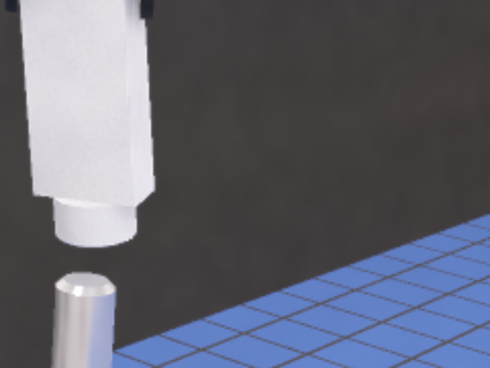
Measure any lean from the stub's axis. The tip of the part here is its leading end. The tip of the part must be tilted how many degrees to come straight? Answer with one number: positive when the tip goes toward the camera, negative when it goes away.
+6°
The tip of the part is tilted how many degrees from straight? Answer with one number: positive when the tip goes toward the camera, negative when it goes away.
-6°
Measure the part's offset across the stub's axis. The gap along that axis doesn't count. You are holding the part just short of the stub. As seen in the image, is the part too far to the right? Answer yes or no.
Yes
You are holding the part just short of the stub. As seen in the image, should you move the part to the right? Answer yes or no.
No
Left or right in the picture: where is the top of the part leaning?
Left
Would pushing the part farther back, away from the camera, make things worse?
No
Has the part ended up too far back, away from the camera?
No
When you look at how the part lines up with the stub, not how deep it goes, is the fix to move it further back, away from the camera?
Yes
